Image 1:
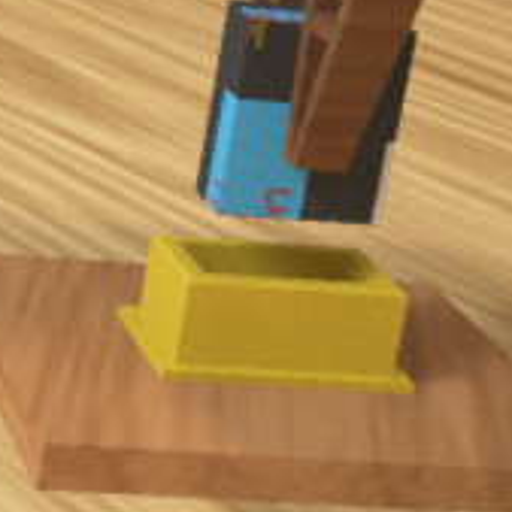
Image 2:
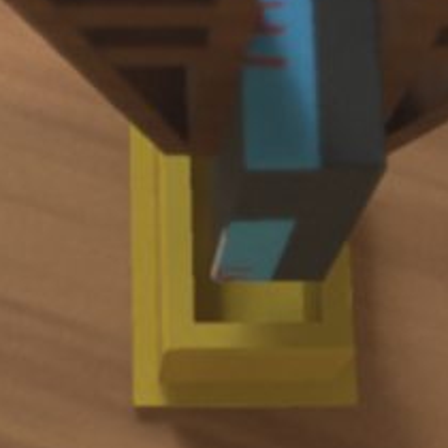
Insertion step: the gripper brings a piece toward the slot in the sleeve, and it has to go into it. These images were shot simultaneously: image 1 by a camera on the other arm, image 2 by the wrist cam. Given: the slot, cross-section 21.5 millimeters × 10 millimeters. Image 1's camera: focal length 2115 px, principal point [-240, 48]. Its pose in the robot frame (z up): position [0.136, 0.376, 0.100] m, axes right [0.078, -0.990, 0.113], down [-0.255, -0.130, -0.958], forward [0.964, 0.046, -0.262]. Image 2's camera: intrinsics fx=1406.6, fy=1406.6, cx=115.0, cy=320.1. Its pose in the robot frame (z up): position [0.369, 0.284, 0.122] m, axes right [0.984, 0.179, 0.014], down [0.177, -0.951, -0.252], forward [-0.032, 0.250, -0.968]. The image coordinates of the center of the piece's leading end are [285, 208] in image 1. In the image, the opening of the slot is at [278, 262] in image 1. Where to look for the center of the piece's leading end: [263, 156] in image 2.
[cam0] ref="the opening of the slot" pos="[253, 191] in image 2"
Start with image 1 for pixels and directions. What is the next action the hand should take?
It's lined up and straight, so push it straight in.
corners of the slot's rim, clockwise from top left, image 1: [178, 241], [349, 253], [381, 284], [204, 272]
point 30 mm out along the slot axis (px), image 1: [325, 17]
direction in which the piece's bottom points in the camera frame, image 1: [-0.11, 0.96, 0.26]
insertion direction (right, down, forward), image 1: [-0.11, 0.96, 0.26]
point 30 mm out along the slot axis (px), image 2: [309, 17]
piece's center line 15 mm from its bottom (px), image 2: [290, 71]
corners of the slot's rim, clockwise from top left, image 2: [187, 66], [310, 66], [322, 322], [193, 323]
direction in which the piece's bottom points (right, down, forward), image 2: [-0.01, 0.25, 0.97]
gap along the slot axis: 6.7 mm
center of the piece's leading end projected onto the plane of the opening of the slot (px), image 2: [253, 187]
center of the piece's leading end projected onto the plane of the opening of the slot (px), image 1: [275, 262]

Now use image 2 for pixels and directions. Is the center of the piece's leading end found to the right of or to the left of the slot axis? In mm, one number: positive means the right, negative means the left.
-0.1
